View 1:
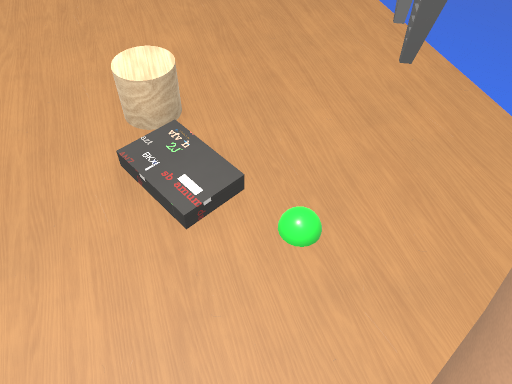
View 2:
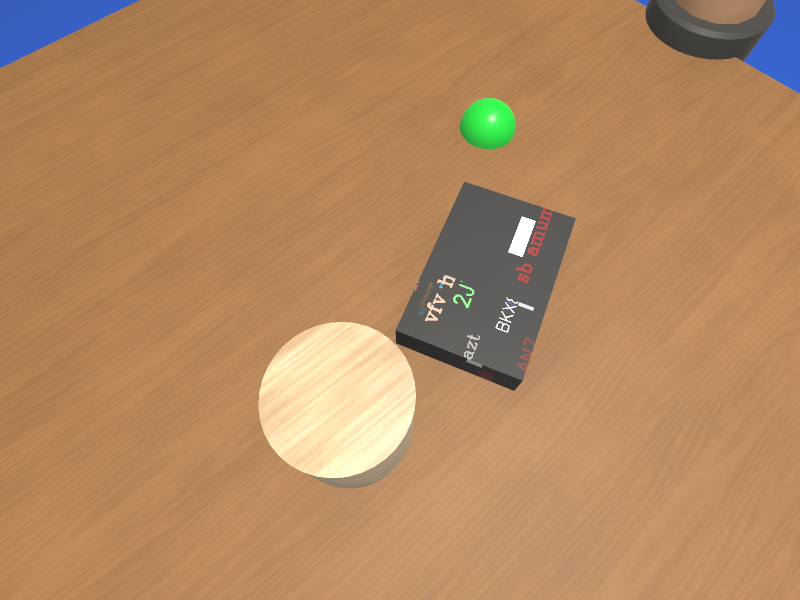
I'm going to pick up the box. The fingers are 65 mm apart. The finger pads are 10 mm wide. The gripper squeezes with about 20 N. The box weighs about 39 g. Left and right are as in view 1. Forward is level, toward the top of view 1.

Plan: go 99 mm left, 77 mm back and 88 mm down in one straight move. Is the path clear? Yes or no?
Yes
